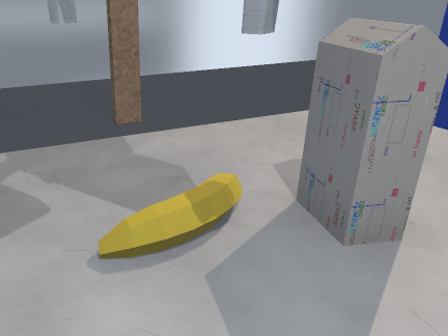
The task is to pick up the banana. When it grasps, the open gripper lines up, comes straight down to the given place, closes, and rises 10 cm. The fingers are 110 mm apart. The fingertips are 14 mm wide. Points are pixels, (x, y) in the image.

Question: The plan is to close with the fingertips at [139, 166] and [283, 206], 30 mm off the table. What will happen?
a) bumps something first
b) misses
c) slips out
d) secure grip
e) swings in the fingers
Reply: b
